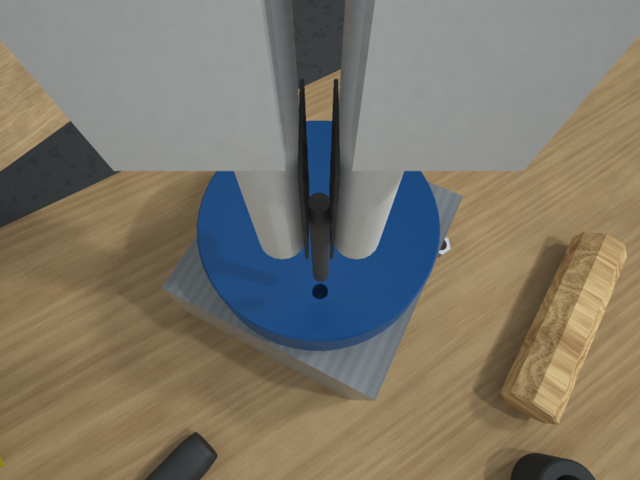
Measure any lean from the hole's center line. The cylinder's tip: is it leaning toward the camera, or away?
toward
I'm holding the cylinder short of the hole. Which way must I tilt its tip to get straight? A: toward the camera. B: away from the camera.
B
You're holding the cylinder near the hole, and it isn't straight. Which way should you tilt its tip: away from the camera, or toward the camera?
away
